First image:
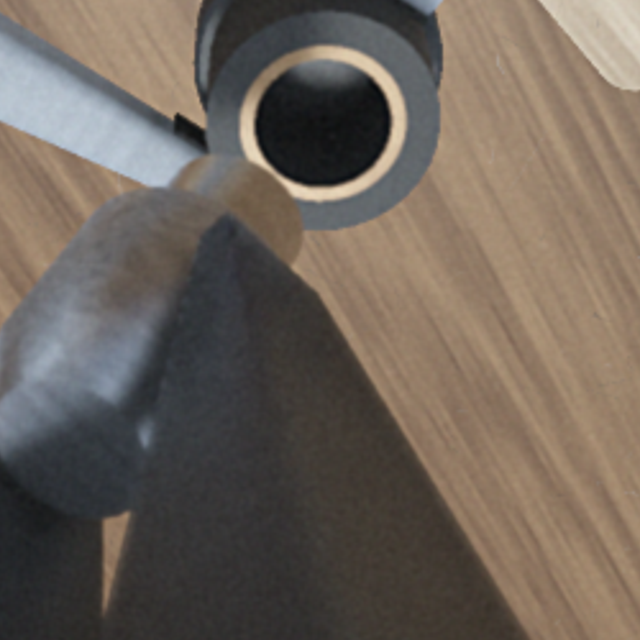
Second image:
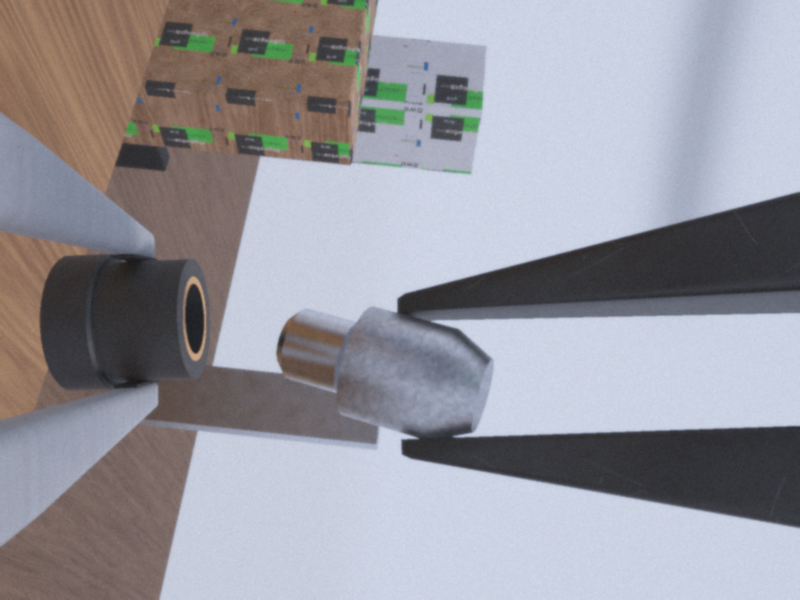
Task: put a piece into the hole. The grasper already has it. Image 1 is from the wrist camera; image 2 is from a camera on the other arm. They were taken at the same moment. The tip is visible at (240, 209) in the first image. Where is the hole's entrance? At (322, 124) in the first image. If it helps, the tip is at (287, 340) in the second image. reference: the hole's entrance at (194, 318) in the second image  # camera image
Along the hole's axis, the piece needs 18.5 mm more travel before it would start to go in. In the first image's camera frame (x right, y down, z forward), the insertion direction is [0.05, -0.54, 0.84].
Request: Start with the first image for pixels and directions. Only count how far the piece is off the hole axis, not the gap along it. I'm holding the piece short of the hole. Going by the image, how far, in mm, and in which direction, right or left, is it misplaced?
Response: 7.8 mm, left

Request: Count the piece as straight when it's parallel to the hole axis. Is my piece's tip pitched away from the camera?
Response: No.

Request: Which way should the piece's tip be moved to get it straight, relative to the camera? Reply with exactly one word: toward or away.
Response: away

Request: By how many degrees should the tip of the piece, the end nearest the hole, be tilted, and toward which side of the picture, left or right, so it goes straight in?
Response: 20° to the left
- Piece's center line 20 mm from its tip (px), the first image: (155, 331)
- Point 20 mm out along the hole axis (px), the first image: (330, 214)
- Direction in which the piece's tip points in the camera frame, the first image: [0.39, -0.59, 0.71]
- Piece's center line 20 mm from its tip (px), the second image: (391, 369)
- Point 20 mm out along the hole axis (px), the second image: (300, 314)
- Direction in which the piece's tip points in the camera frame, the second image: [-0.94, -0.24, 0.26]
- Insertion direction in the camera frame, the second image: [-1.00, 0.04, 0.03]
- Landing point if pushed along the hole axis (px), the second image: (186, 344)
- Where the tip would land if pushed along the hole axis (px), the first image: (241, 126)
